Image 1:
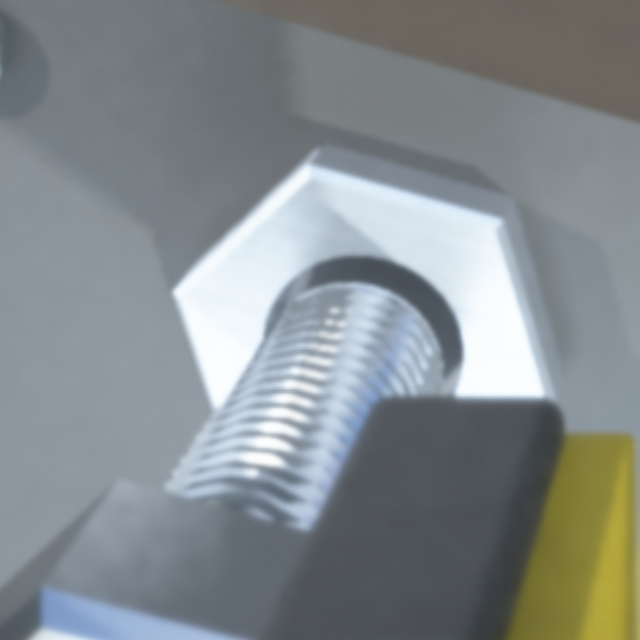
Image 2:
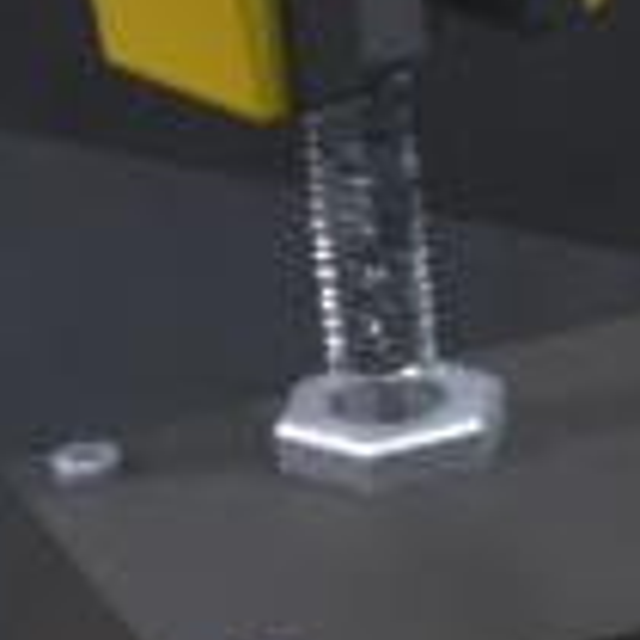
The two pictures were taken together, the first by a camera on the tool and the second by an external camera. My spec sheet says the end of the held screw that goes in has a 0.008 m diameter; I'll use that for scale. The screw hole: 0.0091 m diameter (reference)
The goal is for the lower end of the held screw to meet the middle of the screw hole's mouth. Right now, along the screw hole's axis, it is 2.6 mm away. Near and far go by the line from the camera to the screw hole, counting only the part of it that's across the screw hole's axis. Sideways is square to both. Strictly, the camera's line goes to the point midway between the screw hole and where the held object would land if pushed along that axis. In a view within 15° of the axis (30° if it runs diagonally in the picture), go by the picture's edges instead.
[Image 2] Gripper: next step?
It's lined up and straight, so guide it straight in.
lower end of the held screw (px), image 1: (354, 364)
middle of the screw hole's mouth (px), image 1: (363, 350)
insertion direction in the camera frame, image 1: [0.00, -0.28, 0.96]
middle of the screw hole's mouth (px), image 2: (388, 400)
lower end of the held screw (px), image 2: (383, 364)
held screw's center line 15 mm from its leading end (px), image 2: (363, 172)
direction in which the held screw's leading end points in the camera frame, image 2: [0.06, 0.92, 0.38]
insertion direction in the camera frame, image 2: [0.06, 0.92, 0.38]
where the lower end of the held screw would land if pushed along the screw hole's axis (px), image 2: (387, 398)
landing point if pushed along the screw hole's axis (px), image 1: (367, 340)

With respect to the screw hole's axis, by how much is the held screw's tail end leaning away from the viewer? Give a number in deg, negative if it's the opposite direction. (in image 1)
0
